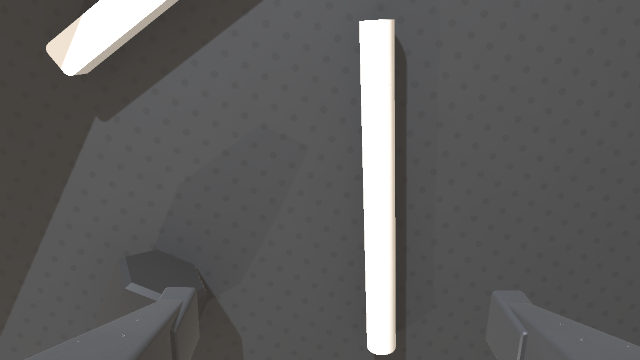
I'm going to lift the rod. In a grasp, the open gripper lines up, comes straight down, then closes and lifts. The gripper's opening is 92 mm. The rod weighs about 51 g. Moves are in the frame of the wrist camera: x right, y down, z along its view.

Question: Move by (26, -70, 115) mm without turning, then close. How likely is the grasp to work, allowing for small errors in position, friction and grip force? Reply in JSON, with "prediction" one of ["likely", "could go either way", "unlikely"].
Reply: {"prediction": "unlikely"}

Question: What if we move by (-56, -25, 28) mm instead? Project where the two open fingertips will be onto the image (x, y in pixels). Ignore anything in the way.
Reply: (69, 225) and (313, 228)

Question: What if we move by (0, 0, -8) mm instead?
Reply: (191, 320) and (497, 323)

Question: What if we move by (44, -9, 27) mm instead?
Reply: (335, 268) and (580, 271)

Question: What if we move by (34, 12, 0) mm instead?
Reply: (307, 352) and (595, 355)

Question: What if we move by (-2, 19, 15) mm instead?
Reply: (202, 354) and (466, 357)

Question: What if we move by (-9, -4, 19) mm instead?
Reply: (187, 285) and (443, 288)

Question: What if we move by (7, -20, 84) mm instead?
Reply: (255, 223) and (440, 226)

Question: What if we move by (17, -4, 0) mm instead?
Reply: (253, 301) and (542, 304)
